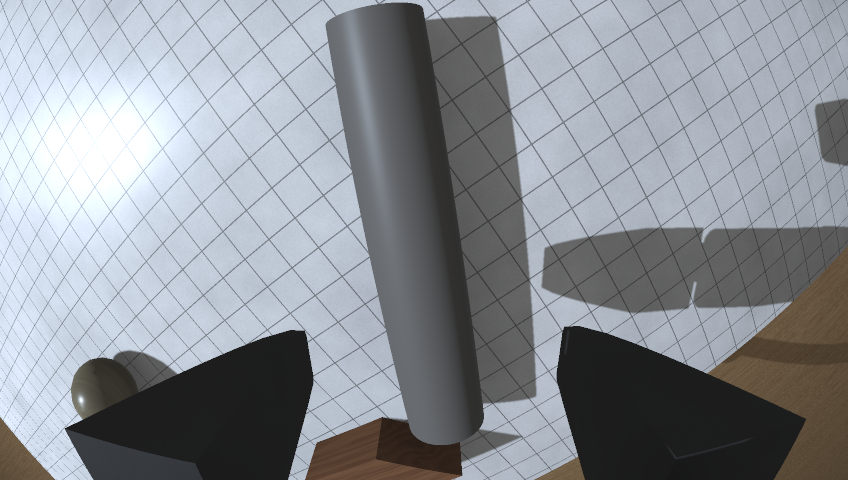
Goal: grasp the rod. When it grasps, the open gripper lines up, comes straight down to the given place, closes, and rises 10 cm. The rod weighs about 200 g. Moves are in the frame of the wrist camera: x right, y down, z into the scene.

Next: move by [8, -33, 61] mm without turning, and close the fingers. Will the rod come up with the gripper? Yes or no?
Yes

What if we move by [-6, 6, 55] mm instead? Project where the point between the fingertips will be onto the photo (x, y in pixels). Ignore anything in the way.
[418, 336]

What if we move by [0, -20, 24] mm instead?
[433, 281]

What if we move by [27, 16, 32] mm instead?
[504, 374]

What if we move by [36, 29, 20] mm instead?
[531, 416]

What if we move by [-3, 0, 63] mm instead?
[423, 318]

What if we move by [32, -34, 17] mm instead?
[530, 241]

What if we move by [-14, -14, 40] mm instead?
[396, 294]
